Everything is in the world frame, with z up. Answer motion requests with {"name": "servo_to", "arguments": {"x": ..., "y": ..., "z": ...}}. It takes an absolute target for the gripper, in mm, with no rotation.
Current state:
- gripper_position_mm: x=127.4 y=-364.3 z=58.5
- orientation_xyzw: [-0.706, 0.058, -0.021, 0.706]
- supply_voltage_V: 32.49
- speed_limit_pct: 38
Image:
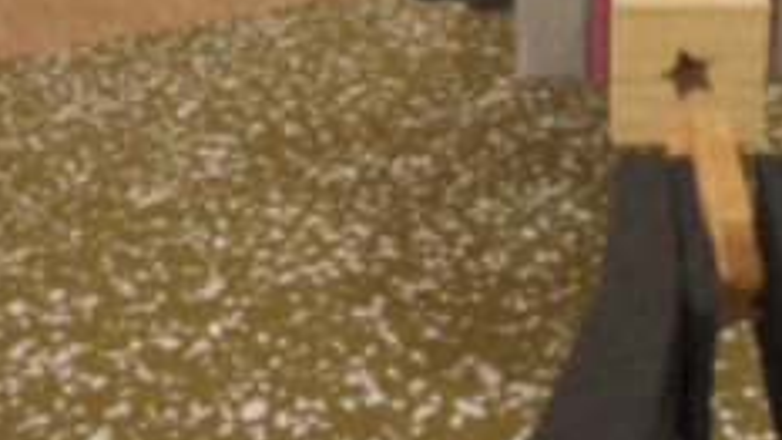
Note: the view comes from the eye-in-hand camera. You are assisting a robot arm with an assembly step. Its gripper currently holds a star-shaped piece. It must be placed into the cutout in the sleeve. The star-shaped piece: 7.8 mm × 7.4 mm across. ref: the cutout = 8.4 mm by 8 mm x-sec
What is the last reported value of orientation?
[-0.706, 0.058, -0.021, 0.706]
